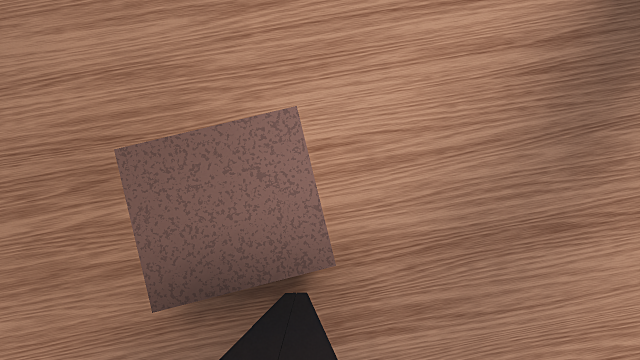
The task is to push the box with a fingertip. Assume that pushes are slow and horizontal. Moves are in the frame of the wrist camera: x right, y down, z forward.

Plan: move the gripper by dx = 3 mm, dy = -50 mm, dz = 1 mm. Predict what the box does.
It slides, and turns counterclockwise by about 30° (seen from above).

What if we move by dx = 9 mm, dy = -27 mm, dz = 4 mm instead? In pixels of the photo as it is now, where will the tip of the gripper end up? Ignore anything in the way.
(313, 247)
